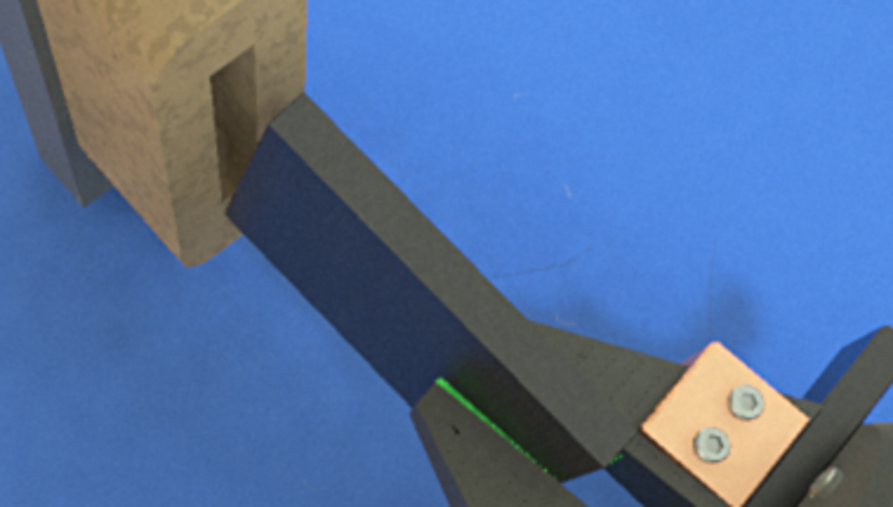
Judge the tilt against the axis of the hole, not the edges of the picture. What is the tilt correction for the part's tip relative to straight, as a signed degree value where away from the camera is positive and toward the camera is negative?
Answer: +12.9°

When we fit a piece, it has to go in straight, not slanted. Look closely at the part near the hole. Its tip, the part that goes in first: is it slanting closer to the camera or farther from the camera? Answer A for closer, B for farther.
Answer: A

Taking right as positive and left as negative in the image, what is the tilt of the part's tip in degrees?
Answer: -1.6°

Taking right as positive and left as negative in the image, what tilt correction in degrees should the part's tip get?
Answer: 1.6°
